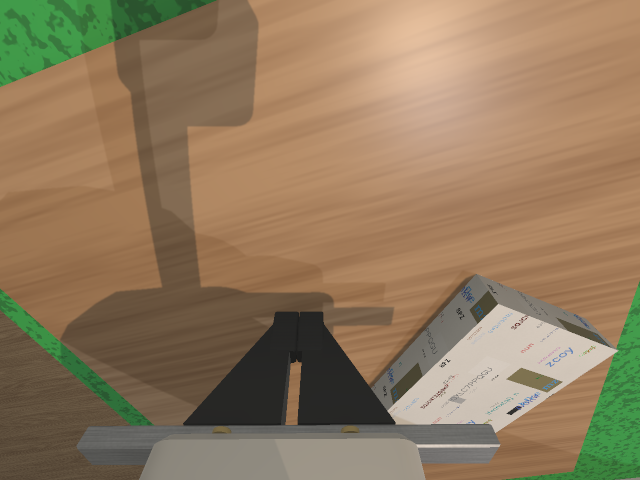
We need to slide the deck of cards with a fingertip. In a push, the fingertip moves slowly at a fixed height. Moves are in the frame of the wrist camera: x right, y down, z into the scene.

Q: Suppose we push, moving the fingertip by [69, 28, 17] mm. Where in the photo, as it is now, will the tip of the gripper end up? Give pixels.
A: [443, 364]

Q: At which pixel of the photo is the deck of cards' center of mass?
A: [475, 372]

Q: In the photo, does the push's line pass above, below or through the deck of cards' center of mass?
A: Through it

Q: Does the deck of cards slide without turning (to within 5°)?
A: Yes.
